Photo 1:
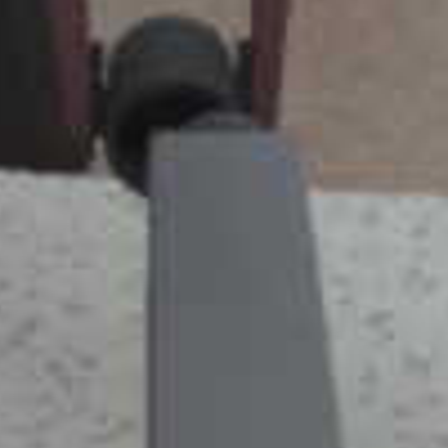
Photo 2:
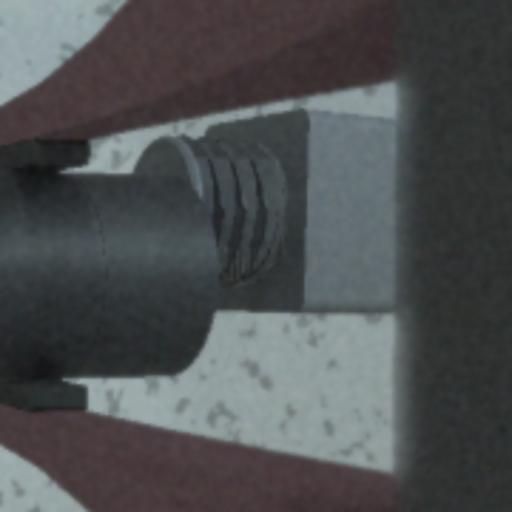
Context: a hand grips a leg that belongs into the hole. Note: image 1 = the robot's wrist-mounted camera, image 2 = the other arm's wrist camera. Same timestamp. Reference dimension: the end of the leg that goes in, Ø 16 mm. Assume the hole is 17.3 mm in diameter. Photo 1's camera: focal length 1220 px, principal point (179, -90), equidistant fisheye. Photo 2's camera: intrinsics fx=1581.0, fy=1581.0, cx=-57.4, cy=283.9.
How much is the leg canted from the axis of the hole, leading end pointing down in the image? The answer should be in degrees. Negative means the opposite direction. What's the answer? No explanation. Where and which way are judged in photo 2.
-1.7

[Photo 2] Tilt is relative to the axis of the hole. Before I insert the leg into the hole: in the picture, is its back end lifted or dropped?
Dropped

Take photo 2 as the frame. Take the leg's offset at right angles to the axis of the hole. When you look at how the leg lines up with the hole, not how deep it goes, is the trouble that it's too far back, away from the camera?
Yes

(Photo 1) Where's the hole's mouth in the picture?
(173, 144)

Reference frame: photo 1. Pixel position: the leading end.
(221, 157)

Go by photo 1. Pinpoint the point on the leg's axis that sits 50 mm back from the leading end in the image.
(234, 374)

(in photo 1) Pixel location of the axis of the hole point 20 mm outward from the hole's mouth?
(177, 218)

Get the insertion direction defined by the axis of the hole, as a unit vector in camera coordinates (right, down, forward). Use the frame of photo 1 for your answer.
[-0.03, -0.33, 0.94]

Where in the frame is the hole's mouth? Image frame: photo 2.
(165, 276)

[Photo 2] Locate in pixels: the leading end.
(157, 209)

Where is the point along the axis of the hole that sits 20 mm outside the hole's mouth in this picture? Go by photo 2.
(328, 277)

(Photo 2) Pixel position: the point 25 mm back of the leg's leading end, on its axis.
(358, 220)

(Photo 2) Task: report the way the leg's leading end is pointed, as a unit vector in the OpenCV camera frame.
[-0.93, -0.03, -0.36]

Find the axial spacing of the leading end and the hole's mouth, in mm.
0 mm

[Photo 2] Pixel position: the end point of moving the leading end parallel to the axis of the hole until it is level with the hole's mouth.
(154, 209)

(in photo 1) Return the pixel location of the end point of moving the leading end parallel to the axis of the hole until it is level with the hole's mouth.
(221, 156)
